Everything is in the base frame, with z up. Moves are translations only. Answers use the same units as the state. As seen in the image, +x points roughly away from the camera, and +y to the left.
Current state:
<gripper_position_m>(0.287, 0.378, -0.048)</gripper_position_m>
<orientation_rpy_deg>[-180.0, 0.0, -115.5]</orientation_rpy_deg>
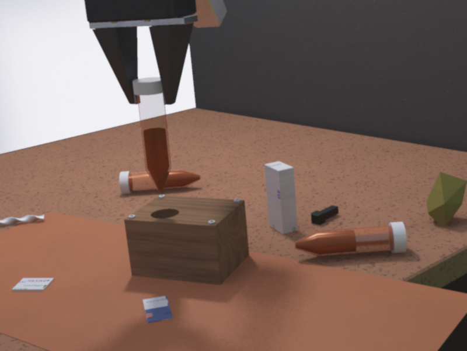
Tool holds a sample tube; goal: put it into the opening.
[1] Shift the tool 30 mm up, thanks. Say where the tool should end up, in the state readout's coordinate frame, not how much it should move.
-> (0.287, 0.378, -0.018)
